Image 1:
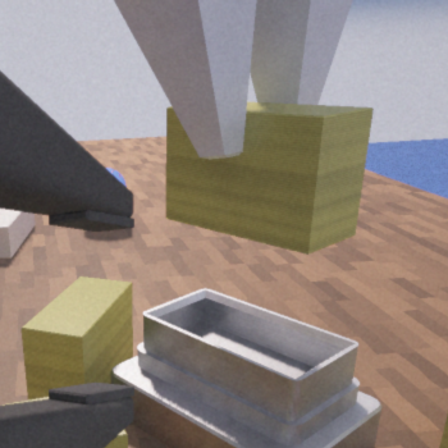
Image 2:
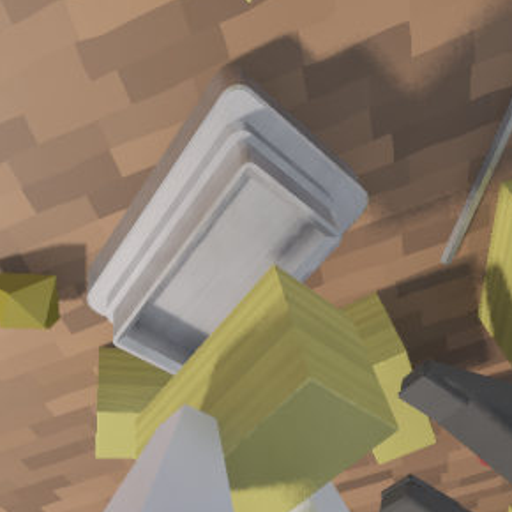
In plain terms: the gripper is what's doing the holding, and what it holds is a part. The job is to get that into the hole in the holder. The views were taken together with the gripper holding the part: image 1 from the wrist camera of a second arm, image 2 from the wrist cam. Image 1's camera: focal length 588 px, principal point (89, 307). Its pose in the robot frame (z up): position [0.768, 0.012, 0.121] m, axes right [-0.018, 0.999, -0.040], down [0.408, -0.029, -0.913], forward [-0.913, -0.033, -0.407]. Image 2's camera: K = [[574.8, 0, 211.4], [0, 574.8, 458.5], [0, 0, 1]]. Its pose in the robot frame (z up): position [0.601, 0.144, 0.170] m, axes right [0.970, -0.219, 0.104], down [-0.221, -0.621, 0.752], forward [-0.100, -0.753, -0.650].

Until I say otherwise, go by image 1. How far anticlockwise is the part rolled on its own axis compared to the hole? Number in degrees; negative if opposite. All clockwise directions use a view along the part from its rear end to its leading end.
0
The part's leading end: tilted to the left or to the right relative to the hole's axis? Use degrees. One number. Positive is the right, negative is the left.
0
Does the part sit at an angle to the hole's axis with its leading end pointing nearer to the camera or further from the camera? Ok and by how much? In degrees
0°
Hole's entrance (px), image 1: (243, 327)
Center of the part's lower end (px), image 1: (253, 227)
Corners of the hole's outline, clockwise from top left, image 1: (153, 313), (205, 292), (345, 343), (293, 373)
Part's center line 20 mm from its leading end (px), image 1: (258, 158)
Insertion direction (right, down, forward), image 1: [0.04, 0.91, 0.41]
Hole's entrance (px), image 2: (221, 292)
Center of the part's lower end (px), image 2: (236, 370)
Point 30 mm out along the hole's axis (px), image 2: (236, 365)
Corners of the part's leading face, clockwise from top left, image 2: (273, 262), (350, 316), (208, 450), (135, 418)
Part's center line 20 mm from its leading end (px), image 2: (248, 434)
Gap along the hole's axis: 33.0 mm
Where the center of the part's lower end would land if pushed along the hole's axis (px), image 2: (219, 290)
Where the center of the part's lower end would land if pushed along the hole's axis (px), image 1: (246, 327)
